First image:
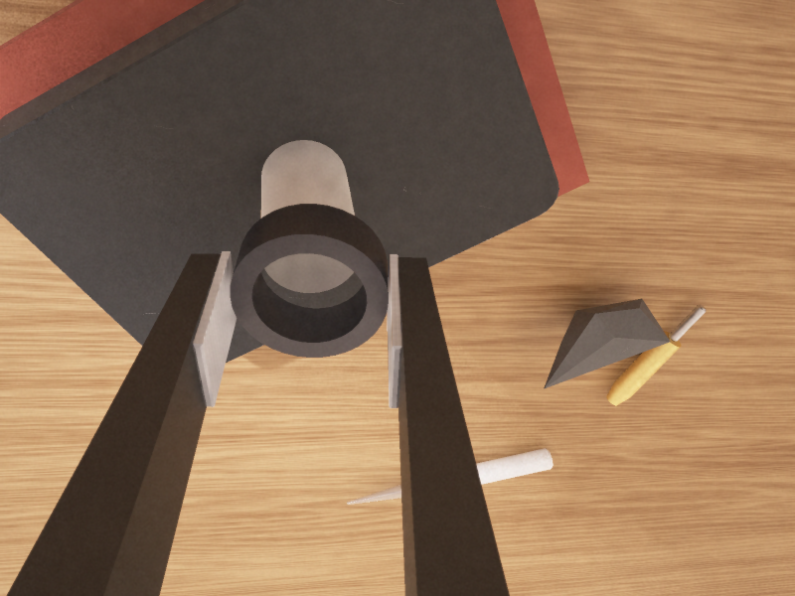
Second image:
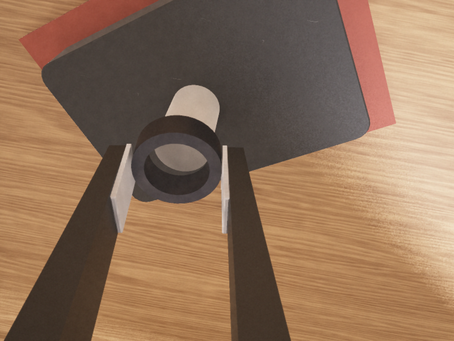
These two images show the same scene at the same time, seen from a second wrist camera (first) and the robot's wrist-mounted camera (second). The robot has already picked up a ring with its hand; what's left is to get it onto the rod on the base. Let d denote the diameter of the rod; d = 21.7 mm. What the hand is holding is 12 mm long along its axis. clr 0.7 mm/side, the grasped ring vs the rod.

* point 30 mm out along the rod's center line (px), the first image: [320, 347]
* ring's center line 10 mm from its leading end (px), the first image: [310, 295]
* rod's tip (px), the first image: [311, 253]
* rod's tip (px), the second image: [181, 149]
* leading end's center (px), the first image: [313, 267]
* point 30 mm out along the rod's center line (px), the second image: [163, 202]
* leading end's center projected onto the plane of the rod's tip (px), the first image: [313, 258]
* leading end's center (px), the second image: [179, 151]

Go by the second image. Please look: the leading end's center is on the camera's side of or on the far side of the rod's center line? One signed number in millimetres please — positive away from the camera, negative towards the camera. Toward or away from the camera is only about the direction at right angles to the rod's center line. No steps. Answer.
-1.0

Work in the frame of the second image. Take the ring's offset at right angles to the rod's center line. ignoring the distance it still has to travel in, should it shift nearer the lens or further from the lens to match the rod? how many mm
further from the lens, 1.0 mm

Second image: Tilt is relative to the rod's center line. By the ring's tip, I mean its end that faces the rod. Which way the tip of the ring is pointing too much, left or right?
It points too much to the left.

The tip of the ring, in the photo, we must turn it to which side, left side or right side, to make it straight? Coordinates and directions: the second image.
right
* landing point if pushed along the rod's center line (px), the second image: [180, 146]
